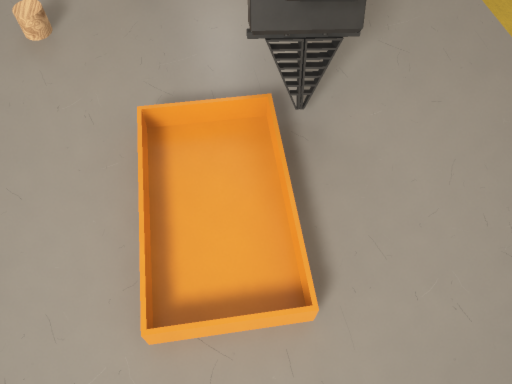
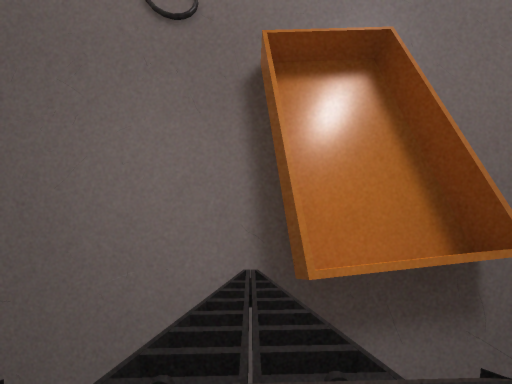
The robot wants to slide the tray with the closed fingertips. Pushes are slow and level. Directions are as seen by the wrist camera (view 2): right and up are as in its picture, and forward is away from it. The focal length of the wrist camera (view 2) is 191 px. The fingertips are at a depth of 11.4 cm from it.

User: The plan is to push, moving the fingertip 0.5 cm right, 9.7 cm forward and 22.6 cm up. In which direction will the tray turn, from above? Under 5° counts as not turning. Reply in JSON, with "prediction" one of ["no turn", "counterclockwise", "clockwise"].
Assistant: {"prediction": "no turn"}

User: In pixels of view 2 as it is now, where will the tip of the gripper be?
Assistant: (257, 30)

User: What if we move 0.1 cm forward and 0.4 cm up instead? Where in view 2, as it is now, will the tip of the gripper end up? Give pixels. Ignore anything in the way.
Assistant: (250, 266)

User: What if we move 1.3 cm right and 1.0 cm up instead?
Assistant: (272, 257)

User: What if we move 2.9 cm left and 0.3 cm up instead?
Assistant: (201, 269)
